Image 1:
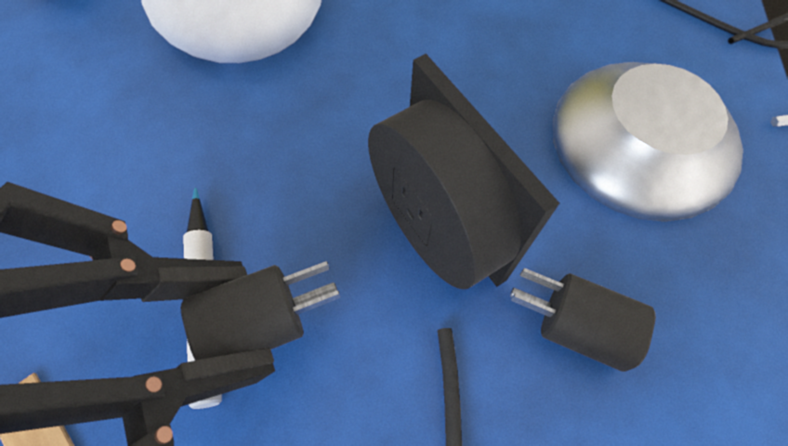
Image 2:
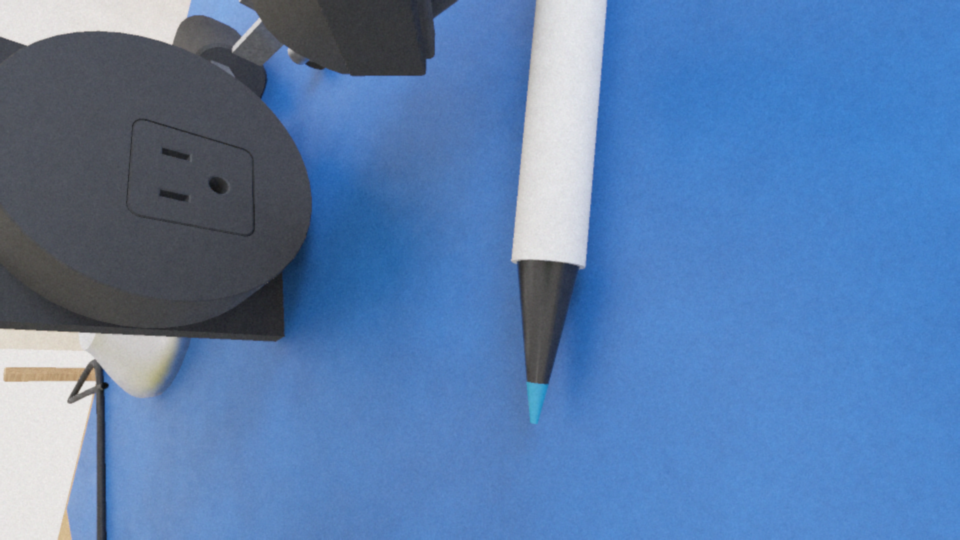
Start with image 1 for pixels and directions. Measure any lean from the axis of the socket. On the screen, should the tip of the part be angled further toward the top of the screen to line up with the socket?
Yes
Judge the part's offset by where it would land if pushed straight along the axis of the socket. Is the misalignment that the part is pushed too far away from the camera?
No
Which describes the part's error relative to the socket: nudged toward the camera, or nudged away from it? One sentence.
It's nudged toward the camera.
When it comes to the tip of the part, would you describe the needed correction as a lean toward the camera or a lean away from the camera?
Away
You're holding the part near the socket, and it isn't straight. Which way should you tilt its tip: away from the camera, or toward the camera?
away
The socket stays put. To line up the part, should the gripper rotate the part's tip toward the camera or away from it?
Rotate the tip 4.5° away from the camera.
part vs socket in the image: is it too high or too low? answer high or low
low
